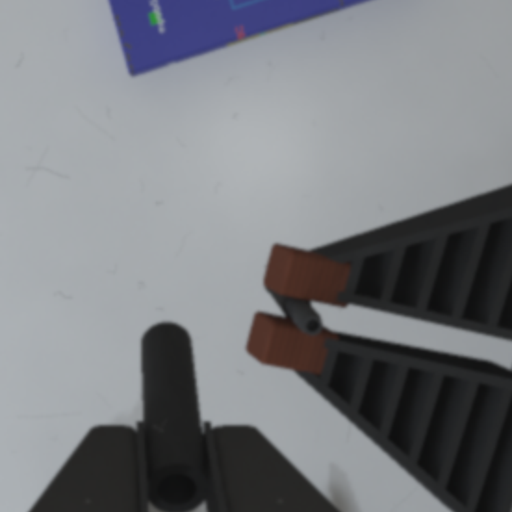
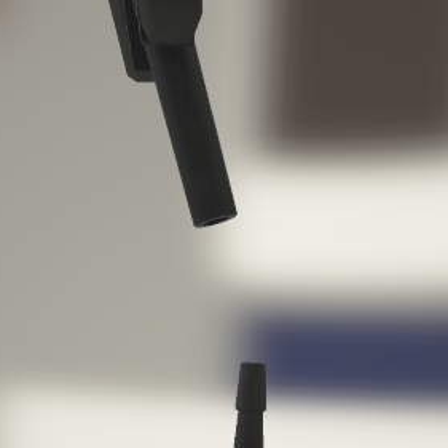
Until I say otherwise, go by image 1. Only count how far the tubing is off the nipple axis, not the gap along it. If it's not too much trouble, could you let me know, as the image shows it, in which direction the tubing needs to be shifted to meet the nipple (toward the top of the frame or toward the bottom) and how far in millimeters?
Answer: Toward the bottom of the frame, 0.7 mm

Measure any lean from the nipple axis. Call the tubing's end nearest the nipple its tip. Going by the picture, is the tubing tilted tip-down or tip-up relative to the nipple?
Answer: tip-up

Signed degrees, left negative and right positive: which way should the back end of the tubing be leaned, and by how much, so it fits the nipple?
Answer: -3°

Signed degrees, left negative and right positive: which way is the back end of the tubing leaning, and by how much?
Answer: +3°

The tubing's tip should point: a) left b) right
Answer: b

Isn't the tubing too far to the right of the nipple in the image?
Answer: No

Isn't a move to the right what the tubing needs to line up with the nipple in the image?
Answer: Yes
